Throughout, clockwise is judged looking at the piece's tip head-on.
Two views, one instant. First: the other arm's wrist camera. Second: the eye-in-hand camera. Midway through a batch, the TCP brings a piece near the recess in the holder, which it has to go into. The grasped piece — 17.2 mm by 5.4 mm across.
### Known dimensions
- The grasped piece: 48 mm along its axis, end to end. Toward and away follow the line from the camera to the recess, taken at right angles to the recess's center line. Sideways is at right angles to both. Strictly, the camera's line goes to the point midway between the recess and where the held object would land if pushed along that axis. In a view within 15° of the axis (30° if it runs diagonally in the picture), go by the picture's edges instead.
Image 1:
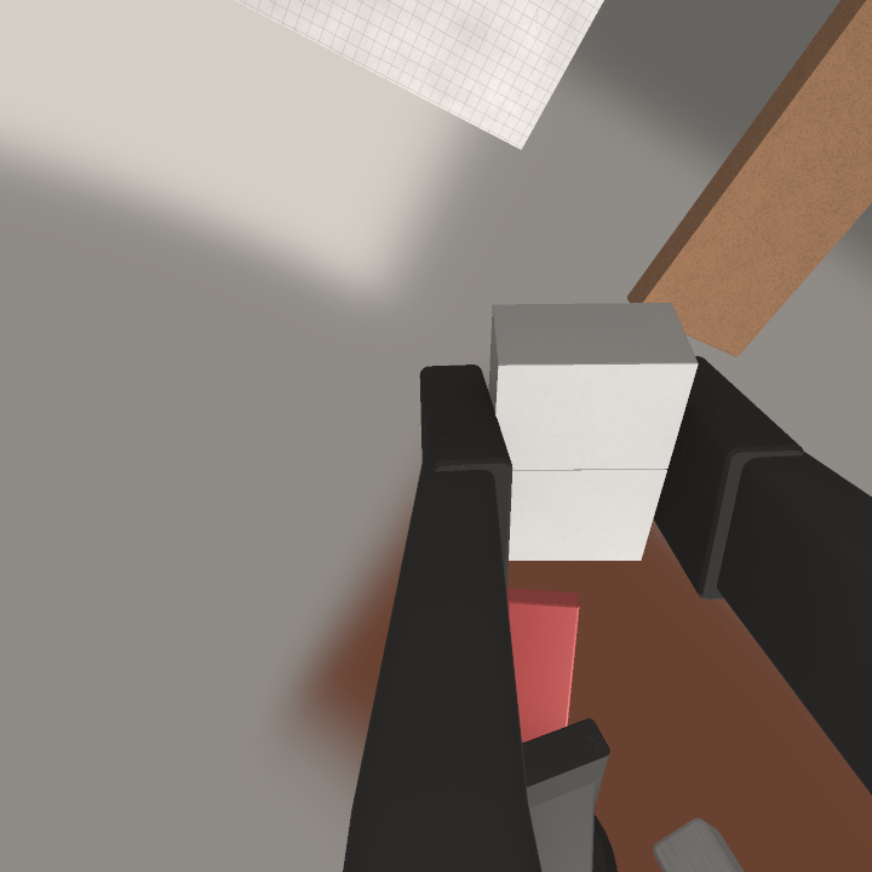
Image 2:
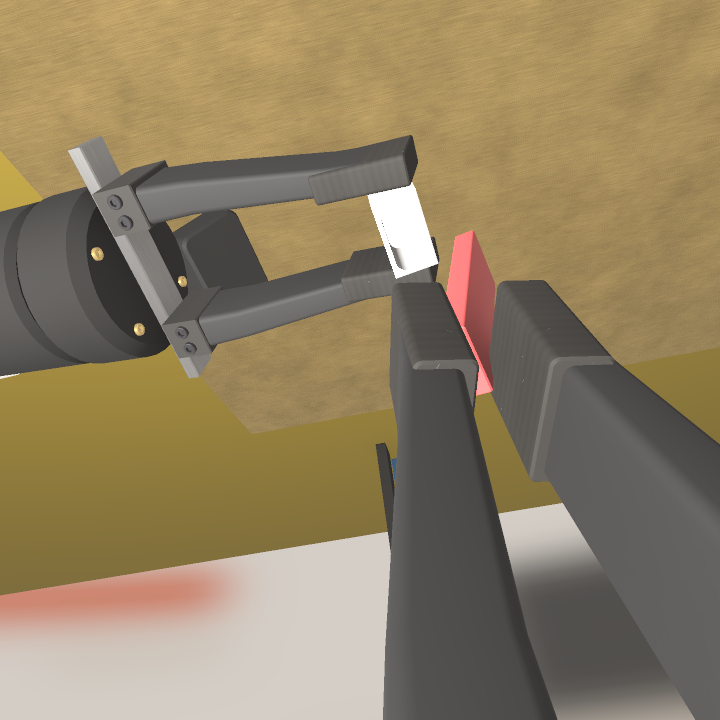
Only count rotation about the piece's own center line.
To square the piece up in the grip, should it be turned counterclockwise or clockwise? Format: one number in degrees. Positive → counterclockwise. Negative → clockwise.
26.9

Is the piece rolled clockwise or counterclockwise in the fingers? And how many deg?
26.9° clockwise
